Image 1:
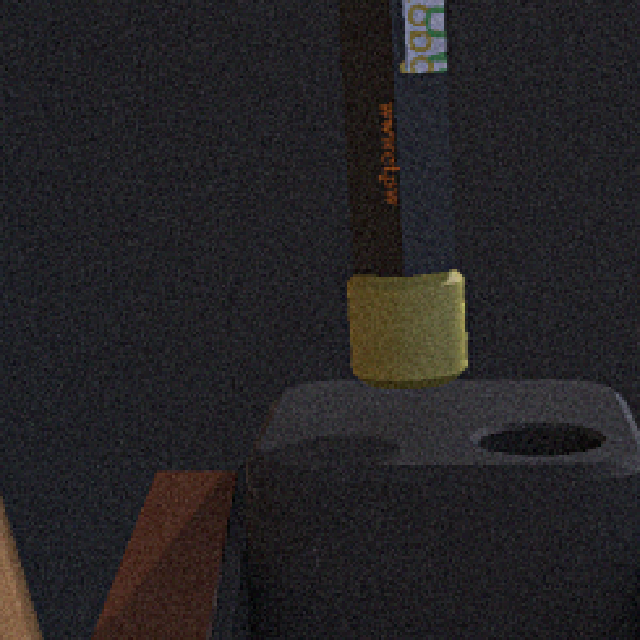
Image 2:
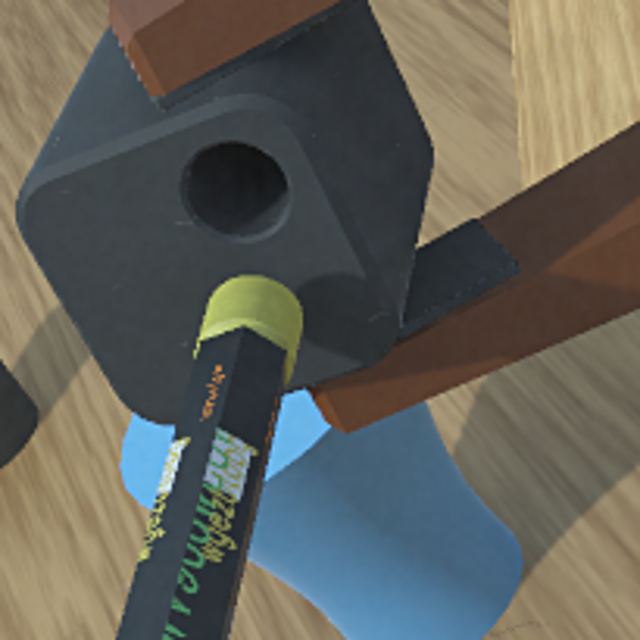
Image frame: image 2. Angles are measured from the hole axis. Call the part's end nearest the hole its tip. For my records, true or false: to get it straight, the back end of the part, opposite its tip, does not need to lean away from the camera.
True
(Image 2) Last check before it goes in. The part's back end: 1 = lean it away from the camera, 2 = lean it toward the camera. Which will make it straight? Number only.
2
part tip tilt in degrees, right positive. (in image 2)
-2
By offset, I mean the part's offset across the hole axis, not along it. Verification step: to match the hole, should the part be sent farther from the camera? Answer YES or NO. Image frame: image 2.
NO
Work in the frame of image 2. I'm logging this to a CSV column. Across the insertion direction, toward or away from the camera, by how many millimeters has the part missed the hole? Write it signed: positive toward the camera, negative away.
-9.5
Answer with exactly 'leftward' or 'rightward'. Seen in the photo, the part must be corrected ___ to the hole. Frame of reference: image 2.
leftward
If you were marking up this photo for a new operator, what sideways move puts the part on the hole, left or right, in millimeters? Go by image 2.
Left, 5.7 mm
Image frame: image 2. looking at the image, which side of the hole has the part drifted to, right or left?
right
